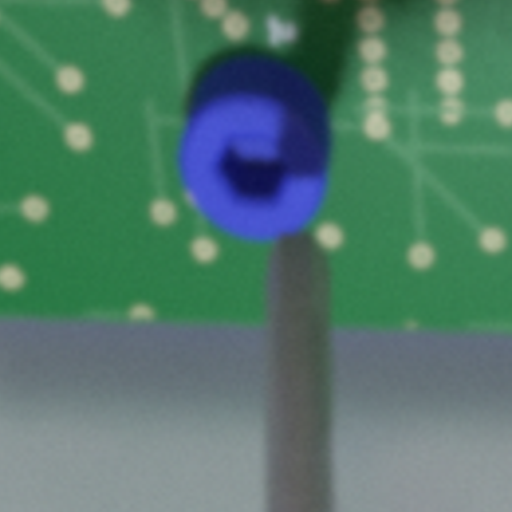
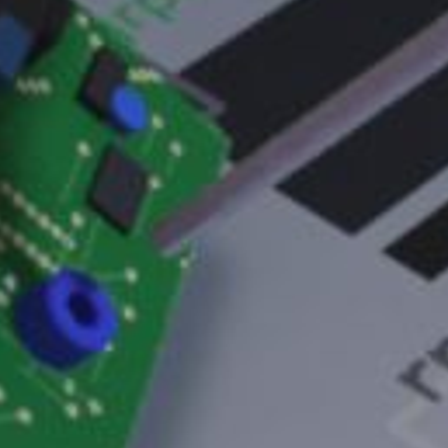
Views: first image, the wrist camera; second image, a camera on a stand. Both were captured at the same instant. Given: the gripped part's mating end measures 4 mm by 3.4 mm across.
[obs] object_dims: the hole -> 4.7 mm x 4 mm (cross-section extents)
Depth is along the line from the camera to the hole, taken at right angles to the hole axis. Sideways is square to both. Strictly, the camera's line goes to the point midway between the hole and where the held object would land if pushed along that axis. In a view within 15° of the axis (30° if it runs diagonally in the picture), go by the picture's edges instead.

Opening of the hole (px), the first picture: [252, 171]
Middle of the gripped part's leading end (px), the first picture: [298, 255]
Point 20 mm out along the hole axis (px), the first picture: [218, 328]
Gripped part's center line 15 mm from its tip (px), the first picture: [299, 381]
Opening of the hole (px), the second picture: [84, 307]
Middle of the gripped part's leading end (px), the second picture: [160, 242]
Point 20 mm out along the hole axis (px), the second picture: [211, 227]
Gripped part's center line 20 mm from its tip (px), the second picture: [294, 147]
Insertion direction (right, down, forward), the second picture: [-0.73, 0.42, 0.54]
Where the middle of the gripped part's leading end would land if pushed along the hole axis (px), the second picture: [95, 284]
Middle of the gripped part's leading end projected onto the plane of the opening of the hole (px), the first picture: [313, 176]
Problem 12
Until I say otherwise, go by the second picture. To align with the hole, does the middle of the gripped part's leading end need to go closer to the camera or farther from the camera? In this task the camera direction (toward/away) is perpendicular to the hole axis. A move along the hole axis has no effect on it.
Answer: Closer
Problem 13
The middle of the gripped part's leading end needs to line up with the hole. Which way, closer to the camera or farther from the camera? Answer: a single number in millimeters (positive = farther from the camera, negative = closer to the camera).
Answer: -4
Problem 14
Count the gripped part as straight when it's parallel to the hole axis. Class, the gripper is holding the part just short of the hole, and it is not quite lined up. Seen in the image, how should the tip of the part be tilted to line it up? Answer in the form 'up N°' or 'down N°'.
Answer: up 2.4°
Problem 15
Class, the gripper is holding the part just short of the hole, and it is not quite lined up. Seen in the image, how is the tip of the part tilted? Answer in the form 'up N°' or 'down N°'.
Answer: down 2.4°
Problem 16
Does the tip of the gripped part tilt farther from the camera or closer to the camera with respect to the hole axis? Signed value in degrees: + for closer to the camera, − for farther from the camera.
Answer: 5.2
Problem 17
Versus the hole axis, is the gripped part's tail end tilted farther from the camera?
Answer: Yes
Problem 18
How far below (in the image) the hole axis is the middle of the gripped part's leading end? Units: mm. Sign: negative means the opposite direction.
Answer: -2
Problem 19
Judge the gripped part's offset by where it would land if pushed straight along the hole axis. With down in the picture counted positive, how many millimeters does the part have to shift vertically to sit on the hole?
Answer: 2 mm
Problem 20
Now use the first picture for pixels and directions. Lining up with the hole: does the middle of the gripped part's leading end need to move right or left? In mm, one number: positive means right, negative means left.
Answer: -4
